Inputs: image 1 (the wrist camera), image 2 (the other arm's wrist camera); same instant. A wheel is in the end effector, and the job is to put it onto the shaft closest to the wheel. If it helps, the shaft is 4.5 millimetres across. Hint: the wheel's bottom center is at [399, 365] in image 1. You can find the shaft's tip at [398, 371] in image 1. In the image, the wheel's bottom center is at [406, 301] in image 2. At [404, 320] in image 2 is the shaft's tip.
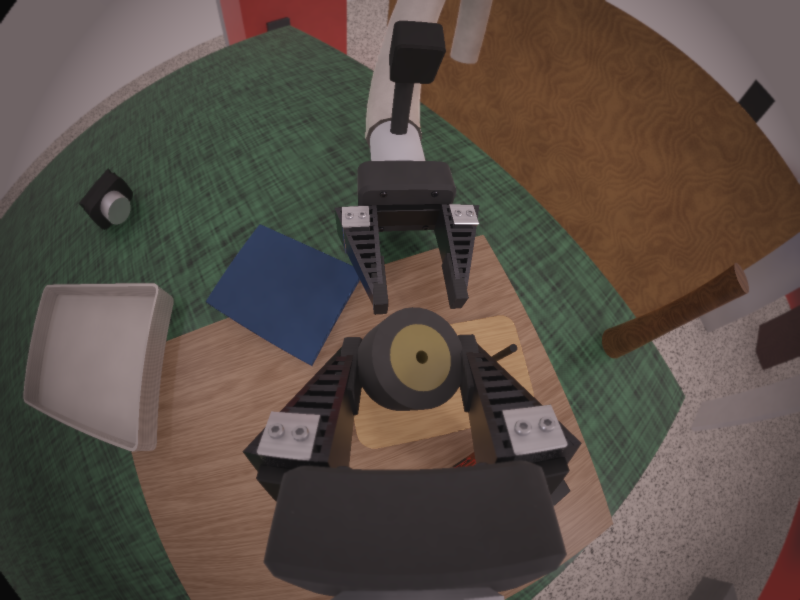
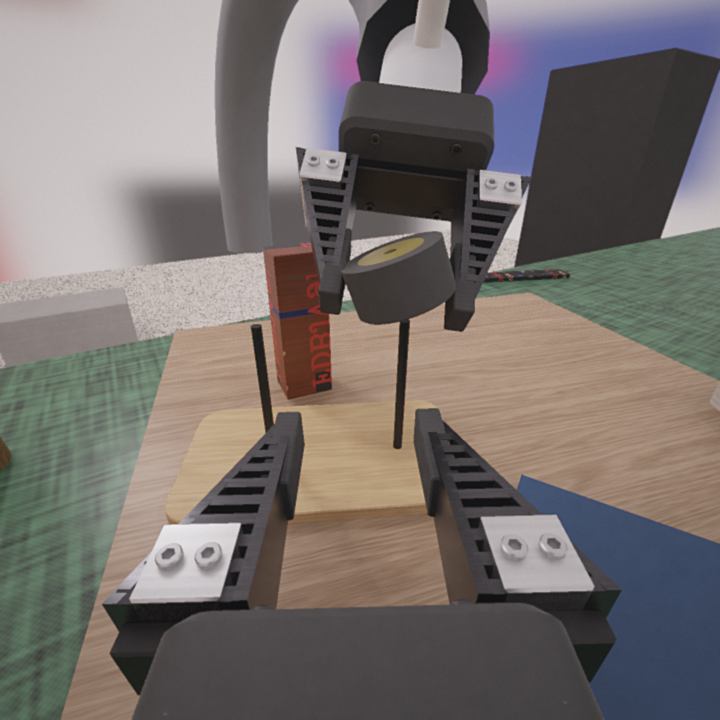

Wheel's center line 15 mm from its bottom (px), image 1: [414, 359]
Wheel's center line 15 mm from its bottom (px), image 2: [395, 266]
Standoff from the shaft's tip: 8.8 mm
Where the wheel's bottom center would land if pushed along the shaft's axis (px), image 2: [405, 322]
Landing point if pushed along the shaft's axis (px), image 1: [398, 368]
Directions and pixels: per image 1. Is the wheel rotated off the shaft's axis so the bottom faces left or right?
Left
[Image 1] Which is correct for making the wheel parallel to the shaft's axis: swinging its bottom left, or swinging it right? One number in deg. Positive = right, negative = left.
+20
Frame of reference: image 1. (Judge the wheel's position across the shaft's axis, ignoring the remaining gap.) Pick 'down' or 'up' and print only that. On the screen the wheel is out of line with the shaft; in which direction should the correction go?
down
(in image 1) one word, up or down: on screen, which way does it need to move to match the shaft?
down
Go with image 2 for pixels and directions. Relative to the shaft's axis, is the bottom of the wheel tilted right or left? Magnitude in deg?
20° right
